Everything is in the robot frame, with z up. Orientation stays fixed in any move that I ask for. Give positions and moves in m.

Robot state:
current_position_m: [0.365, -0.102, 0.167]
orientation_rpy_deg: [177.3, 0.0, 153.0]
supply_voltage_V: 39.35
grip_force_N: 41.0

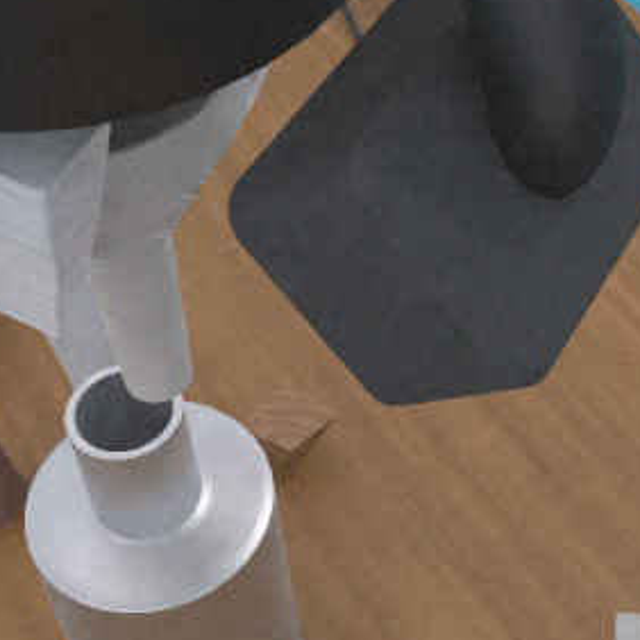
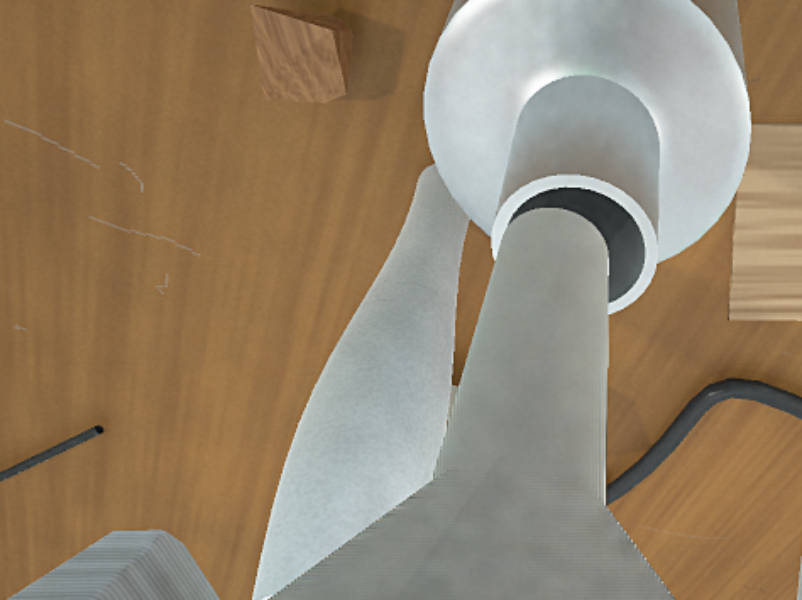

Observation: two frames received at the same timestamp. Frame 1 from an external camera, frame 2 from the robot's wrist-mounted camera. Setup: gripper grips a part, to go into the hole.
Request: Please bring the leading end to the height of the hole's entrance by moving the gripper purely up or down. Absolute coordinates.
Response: [0.365, -0.102, 0.150]
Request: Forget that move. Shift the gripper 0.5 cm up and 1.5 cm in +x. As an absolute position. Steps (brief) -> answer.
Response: Now at [0.365, -0.102, 0.167]
Move by [0.015, 0.000, 0.005]
x: 0.365 + 0.015 = 0.380
y: -0.102 + 0.000 = -0.102
z: 0.167 + 0.005 = 0.172
=> [0.380, -0.102, 0.172]
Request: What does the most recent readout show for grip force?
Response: 41.0 N
